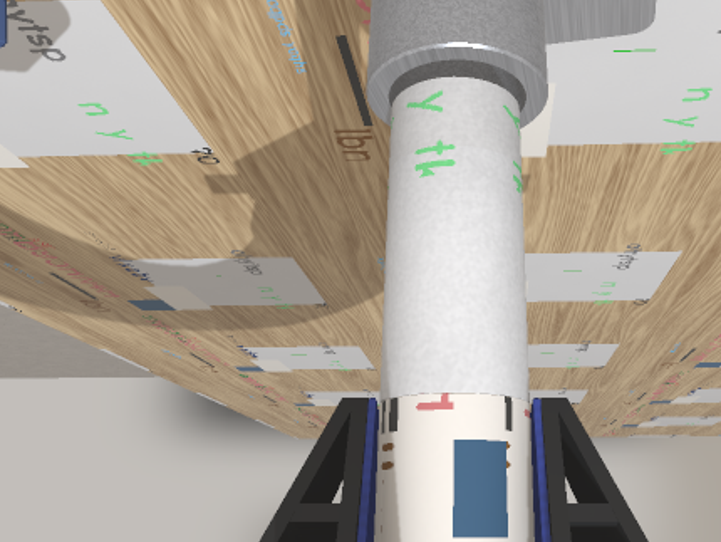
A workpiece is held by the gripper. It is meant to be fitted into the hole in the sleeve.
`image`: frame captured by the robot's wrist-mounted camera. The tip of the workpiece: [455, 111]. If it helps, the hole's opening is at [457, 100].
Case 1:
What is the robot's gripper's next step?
It's lined up and straight, so slide it straight in.
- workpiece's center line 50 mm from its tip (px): [454, 422]
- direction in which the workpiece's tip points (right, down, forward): [0.00, -0.93, 0.37]
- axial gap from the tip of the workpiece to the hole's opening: 0.2 cm
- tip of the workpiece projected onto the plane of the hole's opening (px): [455, 99]
